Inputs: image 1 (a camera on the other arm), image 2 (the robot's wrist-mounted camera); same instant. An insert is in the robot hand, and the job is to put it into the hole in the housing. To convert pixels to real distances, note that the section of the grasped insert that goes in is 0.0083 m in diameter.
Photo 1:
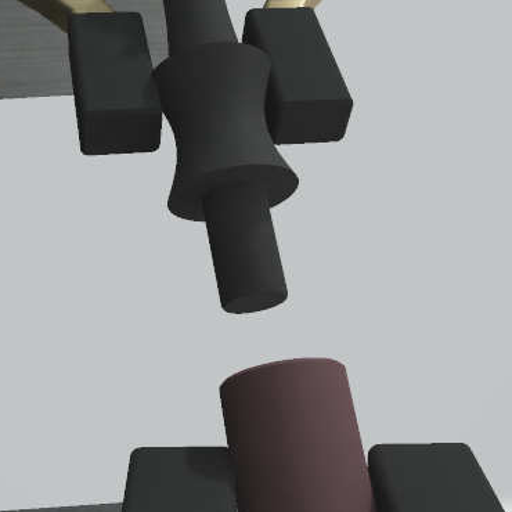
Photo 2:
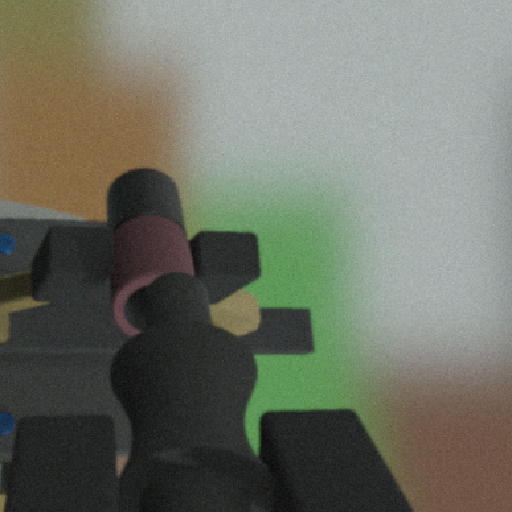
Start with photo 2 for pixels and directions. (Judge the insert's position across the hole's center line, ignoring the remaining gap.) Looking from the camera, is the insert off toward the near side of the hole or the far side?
Near side

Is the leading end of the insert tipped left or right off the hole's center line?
right

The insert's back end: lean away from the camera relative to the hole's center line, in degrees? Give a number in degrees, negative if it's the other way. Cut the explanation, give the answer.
1.6
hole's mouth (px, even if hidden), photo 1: [281, 375]
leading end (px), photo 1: [255, 303]
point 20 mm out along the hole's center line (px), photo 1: [249, 202]
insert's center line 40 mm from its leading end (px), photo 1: [199, 30]
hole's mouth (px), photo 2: [155, 309]
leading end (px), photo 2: [175, 295]
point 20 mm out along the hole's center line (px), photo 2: [166, 407]
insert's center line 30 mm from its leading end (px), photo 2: [193, 487]
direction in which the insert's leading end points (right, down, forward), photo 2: [0.03, -0.53, 0.84]
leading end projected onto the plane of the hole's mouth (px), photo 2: [168, 242]
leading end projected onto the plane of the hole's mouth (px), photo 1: [272, 402]

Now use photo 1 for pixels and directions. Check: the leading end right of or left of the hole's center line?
left

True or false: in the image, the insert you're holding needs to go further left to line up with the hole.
False

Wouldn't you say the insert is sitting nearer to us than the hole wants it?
No

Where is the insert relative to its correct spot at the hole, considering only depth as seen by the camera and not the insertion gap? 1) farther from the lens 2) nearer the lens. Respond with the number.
1
